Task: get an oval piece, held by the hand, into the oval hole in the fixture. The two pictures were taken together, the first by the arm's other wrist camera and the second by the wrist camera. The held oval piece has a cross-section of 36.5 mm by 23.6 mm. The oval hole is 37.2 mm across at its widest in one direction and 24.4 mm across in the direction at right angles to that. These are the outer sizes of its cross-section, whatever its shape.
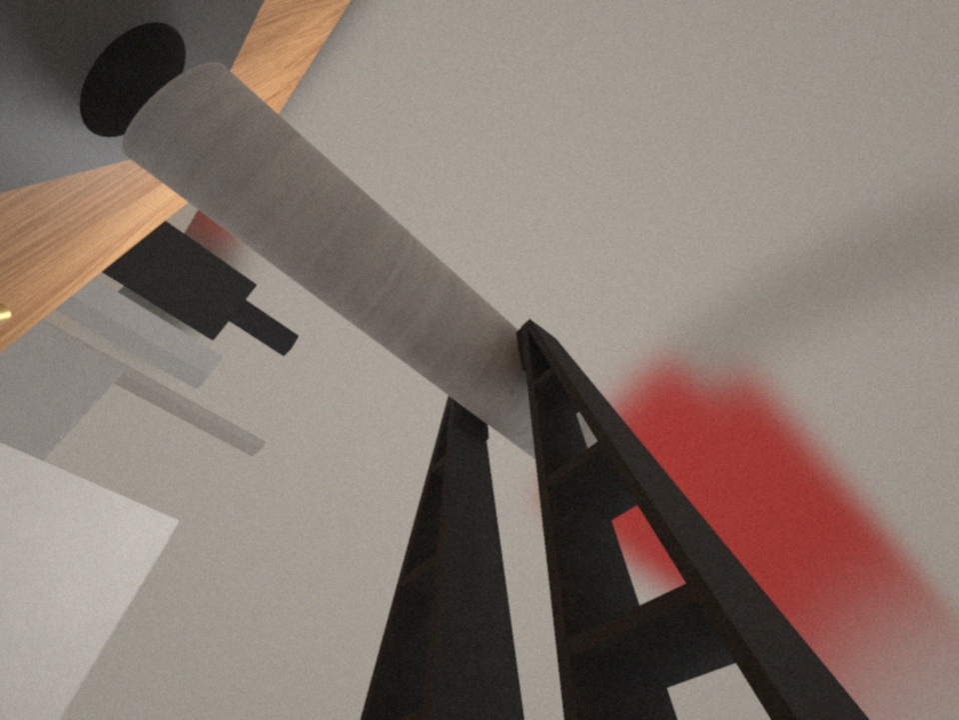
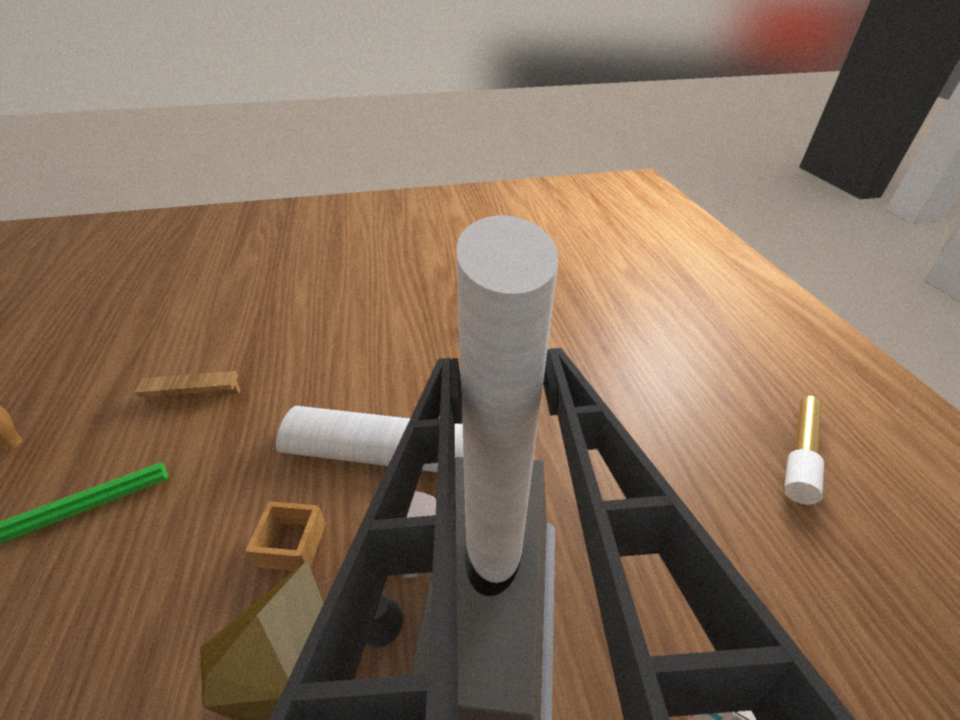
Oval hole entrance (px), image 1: (139, 82)
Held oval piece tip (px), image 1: (179, 109)
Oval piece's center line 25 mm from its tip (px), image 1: (285, 197)
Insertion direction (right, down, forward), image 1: [-0.78, -0.49, -0.39]
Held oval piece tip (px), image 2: (494, 538)
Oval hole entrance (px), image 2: (493, 552)
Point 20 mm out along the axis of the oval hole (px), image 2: (488, 527)
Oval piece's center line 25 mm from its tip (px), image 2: (495, 507)
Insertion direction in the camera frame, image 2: [0.11, 0.75, 0.65]
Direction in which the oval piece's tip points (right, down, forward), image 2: [0.00, 0.74, 0.67]
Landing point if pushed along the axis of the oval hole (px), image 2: (495, 547)
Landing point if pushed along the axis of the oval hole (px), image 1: (143, 85)

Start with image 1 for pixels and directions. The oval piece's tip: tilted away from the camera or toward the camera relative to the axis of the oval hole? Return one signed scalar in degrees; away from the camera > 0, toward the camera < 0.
-2

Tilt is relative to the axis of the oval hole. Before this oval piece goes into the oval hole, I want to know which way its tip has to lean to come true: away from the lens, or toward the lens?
Away from the lens

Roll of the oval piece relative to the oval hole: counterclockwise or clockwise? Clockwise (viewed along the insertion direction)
Counterclockwise

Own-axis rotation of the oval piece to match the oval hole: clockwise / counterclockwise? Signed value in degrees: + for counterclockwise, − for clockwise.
-10

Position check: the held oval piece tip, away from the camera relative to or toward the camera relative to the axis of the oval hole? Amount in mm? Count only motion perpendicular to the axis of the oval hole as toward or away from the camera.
2 mm away

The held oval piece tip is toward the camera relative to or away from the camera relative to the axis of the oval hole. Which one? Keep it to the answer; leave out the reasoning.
Away

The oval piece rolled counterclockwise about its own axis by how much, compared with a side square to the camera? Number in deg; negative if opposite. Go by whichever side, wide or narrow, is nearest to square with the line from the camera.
27

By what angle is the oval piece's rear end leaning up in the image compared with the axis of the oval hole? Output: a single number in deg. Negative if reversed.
-7

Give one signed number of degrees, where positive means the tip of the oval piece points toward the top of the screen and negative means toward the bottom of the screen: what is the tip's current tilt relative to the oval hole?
7

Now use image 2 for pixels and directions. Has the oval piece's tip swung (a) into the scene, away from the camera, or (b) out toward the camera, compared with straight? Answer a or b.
a

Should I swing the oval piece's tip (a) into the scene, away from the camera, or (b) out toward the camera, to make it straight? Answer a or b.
b
